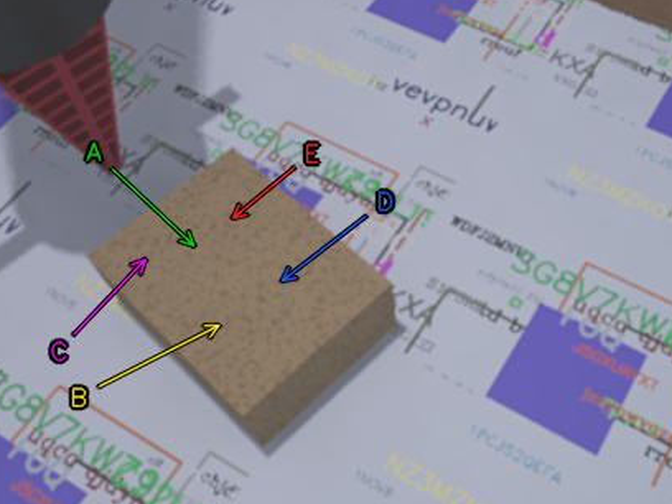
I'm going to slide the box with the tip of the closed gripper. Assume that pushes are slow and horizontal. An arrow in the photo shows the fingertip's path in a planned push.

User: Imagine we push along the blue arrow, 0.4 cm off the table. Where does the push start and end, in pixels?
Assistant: From [366, 216] to [282, 280]

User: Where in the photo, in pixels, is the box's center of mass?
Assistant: [246, 291]

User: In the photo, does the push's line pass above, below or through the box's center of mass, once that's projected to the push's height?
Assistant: Through it

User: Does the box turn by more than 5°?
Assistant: No
